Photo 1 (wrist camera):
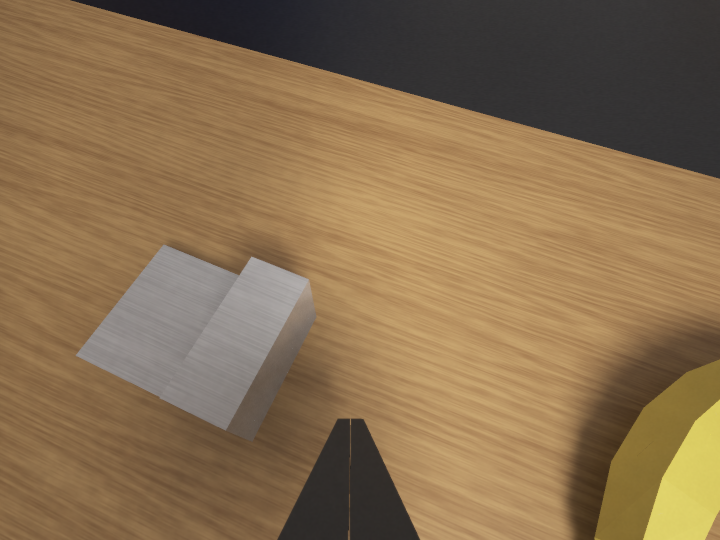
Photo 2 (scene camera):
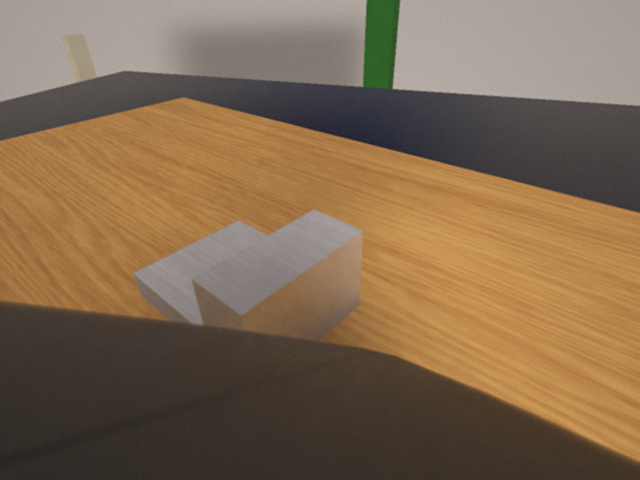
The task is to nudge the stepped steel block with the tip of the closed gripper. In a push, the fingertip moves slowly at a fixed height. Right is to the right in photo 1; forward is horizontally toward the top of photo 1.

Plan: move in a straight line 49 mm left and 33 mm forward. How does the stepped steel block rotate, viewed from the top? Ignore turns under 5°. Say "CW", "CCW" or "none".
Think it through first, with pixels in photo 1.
The push goes from (350, 428) to (224, 336).
In photo 1, it goes mostly left.
The center of mass is at (220, 338). Projected to the push's height, it's at (210, 327).
The push's line passes through the center of mass.
Pushing left, through the center of mass, slides it with almost no turn.
Answer: none

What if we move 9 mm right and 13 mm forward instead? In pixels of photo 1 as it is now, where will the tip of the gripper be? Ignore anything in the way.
(374, 389)
